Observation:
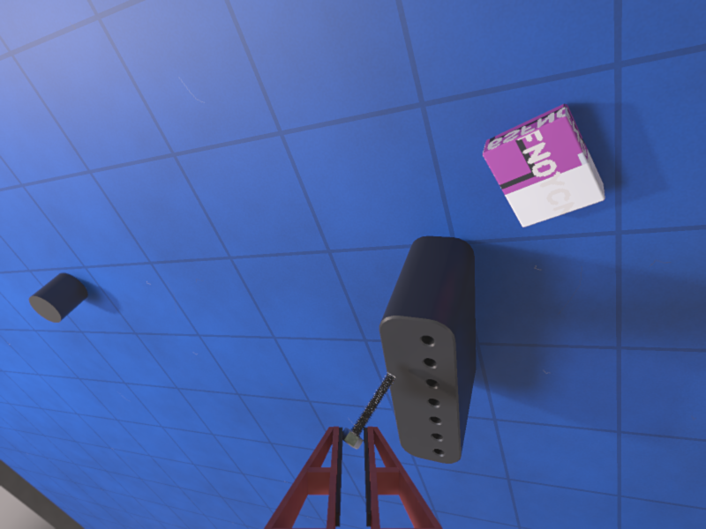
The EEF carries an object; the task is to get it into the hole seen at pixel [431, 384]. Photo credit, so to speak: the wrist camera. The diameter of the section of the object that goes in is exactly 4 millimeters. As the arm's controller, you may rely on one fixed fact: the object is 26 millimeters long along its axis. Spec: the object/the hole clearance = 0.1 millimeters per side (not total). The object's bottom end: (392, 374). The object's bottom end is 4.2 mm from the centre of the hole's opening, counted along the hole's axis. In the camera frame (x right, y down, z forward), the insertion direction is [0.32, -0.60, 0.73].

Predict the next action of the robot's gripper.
Tilt the object's back end 15.5° right and 32.3° to the near side, pivoting on its tip. Shift the object 13.6 mm right and 3.5 mm to the far side. Then slide it straight in.
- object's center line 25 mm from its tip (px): (350, 440)
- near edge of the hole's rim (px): (433, 380)
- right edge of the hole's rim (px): (437, 386)
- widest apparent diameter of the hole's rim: 13 px
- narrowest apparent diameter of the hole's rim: 7 px
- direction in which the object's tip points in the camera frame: [0.56, -0.80, 0.21]
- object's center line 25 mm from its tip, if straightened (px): (370, 440)
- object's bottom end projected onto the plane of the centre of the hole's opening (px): (395, 365)
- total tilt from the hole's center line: 35.5°
